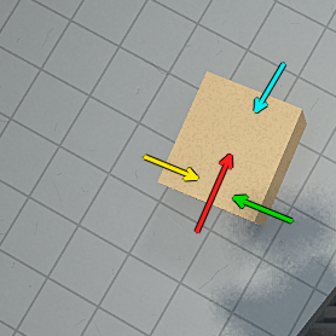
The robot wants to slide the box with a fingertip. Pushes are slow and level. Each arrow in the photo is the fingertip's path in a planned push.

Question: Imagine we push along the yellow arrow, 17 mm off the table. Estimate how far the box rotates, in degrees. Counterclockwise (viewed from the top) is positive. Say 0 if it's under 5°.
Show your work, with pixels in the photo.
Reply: The push goes from [145, 157] to [196, 177].
In the photo, it goes mostly right.
The center of mass is at [236, 151].
The push's line passes below the center of mass.
Pushing right, below the center of mass, turns it counterclockwise.
Answer: 22
